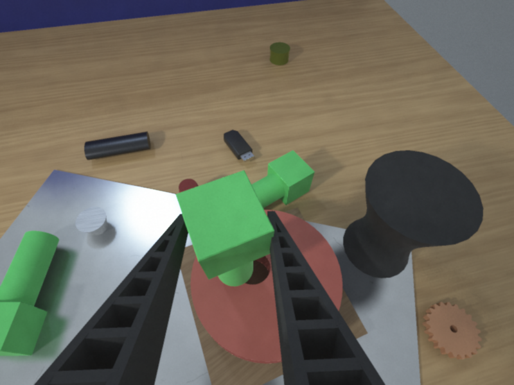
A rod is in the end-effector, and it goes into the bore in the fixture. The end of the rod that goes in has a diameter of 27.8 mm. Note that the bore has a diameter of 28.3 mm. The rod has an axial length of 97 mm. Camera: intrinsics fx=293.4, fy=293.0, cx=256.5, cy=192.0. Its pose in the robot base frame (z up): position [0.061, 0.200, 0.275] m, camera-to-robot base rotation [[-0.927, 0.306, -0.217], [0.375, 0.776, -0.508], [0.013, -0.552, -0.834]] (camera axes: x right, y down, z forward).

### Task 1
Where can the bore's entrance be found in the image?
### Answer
(252, 266)

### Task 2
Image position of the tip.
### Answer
(234, 267)

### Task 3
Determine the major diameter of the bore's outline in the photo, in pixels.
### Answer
36 px

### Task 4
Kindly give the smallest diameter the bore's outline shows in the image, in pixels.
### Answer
34 px

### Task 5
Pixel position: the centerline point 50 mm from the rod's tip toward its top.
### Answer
(230, 245)

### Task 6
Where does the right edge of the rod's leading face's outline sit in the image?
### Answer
(253, 265)

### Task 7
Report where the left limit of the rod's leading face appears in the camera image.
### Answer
(216, 269)

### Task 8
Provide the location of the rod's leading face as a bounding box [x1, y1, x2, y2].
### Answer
[216, 249, 253, 286]

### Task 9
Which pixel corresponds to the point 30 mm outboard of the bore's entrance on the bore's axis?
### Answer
(252, 252)

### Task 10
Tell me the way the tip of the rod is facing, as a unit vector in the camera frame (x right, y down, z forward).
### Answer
[-0.01, 0.49, 0.87]

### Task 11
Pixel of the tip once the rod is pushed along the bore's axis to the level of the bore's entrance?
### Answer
(235, 272)

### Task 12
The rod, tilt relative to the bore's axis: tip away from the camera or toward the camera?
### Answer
Away

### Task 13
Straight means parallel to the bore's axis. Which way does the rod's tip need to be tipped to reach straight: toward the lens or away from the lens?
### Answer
Toward the lens, by 4.0°.

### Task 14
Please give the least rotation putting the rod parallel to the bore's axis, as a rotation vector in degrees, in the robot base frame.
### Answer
[4, -2, 0]

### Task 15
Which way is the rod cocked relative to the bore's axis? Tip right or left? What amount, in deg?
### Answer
Right, 0.5°

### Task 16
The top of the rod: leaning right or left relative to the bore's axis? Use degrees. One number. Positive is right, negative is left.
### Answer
-0.5

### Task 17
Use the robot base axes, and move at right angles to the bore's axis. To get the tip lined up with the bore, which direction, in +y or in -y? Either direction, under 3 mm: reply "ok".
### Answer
ok

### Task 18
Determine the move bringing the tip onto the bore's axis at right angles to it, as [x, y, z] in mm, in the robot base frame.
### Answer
[-14.0, 0.9, 0.0]

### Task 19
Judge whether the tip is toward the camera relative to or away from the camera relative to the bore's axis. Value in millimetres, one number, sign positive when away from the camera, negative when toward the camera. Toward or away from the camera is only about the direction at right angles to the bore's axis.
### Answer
-3.1

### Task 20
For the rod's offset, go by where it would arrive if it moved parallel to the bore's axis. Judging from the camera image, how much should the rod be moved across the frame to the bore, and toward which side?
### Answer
13.7 mm toward the right

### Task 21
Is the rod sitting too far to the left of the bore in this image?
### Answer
Yes
